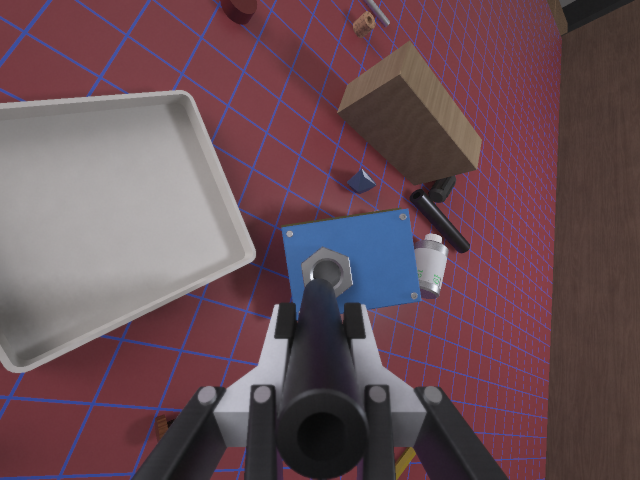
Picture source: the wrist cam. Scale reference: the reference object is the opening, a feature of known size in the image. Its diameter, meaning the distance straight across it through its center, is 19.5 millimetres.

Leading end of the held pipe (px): [319, 293]
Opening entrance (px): [326, 274]
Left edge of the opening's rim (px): [312, 274]
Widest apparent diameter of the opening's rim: 28 px
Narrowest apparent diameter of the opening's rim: 28 px
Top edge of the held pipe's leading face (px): [319, 278]
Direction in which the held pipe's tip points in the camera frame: [-0.01, -0.05, 1.00]
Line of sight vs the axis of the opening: 8°
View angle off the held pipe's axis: 13°
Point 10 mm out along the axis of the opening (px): [327, 276]
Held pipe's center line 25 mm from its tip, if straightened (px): [319, 303]
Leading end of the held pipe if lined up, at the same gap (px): [328, 281]
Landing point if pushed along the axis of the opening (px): [318, 285]
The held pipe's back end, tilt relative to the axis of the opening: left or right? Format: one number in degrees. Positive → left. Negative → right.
1
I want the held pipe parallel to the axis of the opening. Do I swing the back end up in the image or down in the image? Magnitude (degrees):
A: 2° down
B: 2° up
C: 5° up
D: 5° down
B
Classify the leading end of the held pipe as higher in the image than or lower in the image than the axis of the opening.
Lower
